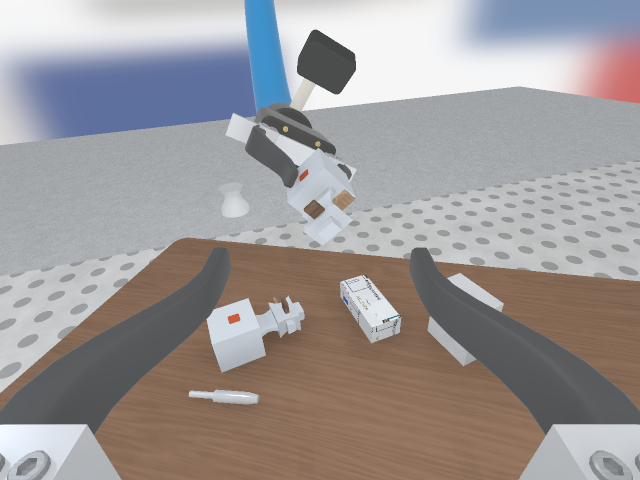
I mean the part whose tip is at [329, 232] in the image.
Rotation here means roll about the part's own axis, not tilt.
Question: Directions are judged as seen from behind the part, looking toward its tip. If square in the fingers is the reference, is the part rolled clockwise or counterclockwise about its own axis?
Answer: counterclockwise
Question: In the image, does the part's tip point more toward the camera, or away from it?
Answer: toward
